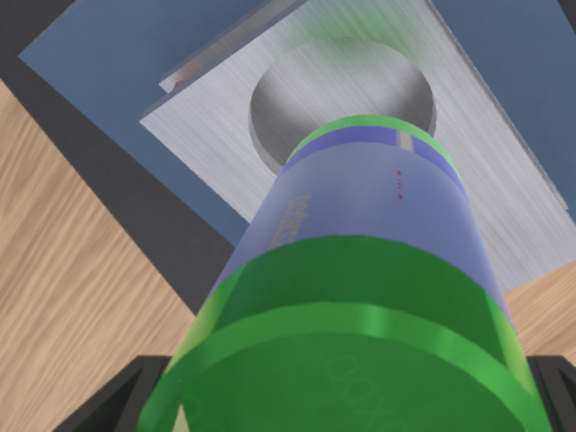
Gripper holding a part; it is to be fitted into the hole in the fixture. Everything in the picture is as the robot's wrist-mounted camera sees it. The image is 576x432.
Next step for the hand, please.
Tilt the part's tail end 5° to the right and 19° away from the viewer, pivoting on its leading end. Move the part 6 mm to the left. Then slide it straight in.
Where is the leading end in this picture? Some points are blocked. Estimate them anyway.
[369, 203]
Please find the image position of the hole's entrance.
[342, 124]
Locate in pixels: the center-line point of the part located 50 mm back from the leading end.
[359, 309]
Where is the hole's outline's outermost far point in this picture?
[349, 197]
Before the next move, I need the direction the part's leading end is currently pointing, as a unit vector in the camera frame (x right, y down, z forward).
[0.07, -0.22, 0.97]
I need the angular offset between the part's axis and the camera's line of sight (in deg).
21°
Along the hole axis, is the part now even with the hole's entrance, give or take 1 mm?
no
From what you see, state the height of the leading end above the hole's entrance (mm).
34 mm
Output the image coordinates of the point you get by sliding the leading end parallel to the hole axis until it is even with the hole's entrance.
[362, 131]
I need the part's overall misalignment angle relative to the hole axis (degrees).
19°
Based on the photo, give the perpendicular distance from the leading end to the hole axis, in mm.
7 mm
